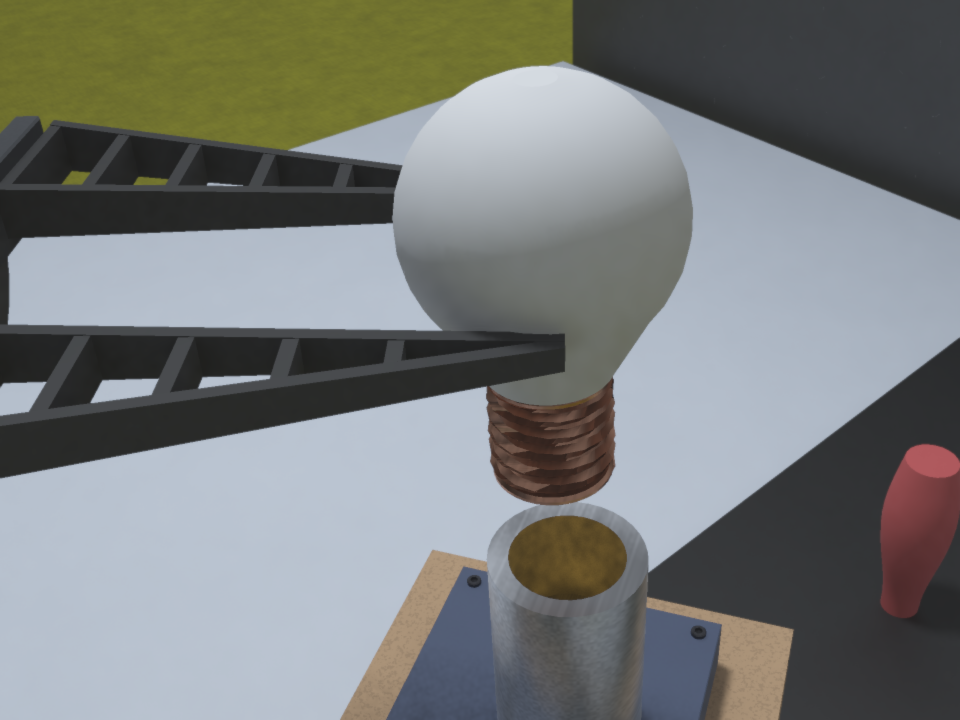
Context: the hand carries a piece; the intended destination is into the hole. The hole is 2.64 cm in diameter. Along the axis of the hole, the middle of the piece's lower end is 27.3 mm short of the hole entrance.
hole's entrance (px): (567, 556)
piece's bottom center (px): (553, 467)
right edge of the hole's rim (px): (626, 555)
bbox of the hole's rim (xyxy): [508, 515, 626, 600]
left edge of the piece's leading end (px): (496, 468)
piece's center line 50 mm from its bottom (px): (543, 257)
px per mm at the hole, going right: 4.5
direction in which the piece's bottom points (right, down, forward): [0.07, 0.82, 0.57]
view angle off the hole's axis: 45°
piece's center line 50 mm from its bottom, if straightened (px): (549, 257)

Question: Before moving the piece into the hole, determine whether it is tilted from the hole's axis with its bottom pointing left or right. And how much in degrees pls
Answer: right, 1°

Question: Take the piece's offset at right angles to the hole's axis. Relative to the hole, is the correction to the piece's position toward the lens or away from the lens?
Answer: Away from the lens

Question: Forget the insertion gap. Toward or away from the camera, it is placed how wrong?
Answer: Too much toward the camera
